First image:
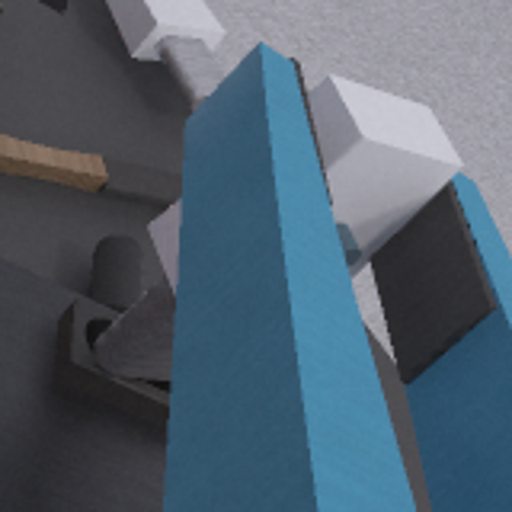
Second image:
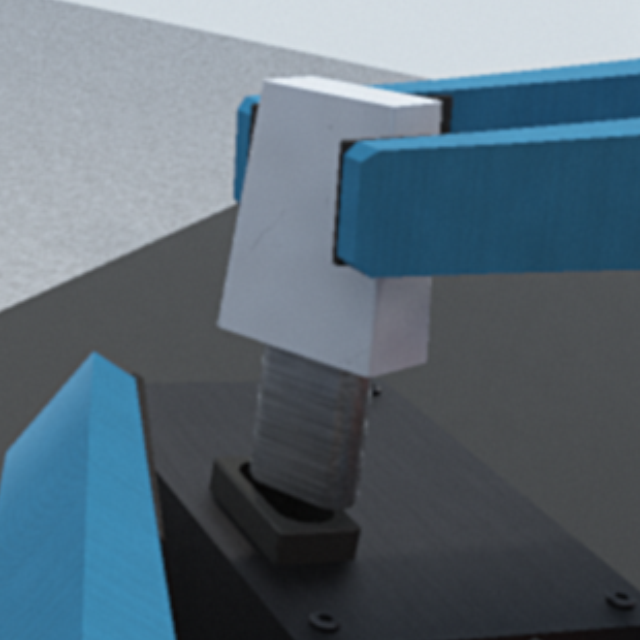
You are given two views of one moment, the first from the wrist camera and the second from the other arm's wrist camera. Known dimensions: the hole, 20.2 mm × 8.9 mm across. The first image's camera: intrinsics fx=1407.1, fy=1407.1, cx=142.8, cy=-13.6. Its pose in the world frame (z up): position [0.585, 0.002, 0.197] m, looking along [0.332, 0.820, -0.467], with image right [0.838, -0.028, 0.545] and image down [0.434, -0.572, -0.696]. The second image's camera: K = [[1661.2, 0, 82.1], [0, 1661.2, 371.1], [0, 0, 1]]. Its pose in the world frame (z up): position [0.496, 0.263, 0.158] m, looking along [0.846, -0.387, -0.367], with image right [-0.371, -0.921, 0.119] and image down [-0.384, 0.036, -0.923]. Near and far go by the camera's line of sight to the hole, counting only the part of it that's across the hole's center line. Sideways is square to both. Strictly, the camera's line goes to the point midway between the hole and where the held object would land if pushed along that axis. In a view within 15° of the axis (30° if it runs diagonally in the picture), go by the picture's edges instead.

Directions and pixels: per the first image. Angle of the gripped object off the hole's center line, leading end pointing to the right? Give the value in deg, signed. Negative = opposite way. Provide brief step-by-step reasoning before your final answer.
Leading end at (137, 360)
50 mm back along its center line: (362, 153)
If it were straight, that would be at (341, 145)
The difference has a component of 21.2 px to the right
At about 7.61 px/mm, that's 21.2 / 7.61 = 2.8 mm
Its back end leans asin(2.8 / 50) = 3° that way, so its leading end points to the left
=> -3

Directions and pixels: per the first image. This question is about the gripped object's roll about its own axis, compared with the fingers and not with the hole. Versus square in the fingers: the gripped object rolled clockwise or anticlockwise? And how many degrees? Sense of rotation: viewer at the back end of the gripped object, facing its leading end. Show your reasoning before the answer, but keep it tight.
Across its leading end, its midline runs from (130, 342) to (143, 378)
Square in the fingers, that would run from (137, 345) to (136, 376)
So it's rolled about 25° anticlockwise
=> anticlockwise, 25°

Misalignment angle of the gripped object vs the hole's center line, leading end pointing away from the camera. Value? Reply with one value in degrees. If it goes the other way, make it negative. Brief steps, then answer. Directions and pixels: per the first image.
If it were straight, the gripped object would be seen about 51° from end-on
It's seen about 54° from end-on
Its back end leans 54 - 51 = 3° further from the camera, so its leading end points nearer to the camera
=> -3

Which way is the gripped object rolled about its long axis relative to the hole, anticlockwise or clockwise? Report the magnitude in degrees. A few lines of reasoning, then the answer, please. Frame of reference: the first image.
Across its leading end, its midline runs from (130, 342) to (143, 378)
Matched to the hole, that would run from (137, 345) to (136, 376)
So it's rolled about 24° anticlockwise
=> anticlockwise, 24°
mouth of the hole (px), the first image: (141, 357)
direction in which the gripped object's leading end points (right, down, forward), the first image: [-0.61, 0.67, 0.43]
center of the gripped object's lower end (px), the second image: (302, 489)
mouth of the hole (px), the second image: (285, 490)
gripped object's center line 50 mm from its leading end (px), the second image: (344, 142)
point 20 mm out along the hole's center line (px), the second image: (309, 361)
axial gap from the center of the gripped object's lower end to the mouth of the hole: 0.8 mm
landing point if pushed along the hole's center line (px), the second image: (301, 494)
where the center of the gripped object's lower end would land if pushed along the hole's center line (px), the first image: (134, 363)

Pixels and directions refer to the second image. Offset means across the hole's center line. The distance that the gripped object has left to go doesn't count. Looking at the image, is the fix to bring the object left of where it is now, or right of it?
The fix is to bring it left.

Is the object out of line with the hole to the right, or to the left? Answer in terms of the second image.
right
